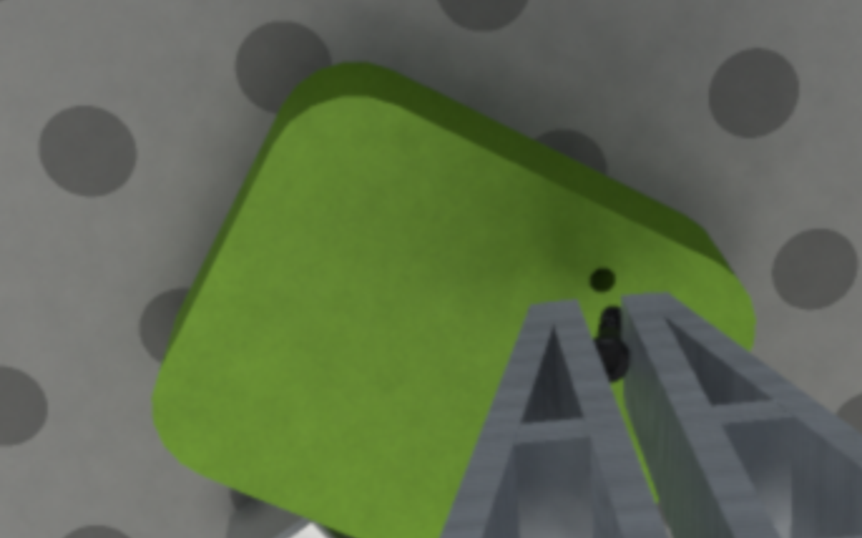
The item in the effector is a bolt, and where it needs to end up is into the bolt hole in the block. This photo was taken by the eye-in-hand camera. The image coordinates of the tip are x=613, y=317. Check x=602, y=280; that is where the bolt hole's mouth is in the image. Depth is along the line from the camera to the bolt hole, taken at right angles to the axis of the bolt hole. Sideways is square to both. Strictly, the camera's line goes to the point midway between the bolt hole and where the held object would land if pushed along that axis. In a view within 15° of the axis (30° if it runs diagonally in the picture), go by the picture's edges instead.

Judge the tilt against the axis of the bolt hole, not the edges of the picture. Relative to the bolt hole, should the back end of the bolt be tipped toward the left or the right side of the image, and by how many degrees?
Toward the right side, 7 degrees
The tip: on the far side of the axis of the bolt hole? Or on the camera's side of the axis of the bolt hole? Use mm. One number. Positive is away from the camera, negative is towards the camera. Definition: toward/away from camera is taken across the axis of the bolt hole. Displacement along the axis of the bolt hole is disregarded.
1.5
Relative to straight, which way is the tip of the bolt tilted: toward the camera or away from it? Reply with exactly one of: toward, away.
away
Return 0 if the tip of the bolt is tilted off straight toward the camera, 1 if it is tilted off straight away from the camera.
1
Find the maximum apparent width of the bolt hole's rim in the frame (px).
28 px
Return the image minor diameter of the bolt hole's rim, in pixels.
25 px
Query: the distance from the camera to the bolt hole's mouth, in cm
16.2 cm
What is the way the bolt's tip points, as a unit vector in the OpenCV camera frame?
[0.12, -0.17, 0.98]
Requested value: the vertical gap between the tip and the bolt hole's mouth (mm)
7.1 mm
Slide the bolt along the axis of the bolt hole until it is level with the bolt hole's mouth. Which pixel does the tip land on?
x=603, y=292
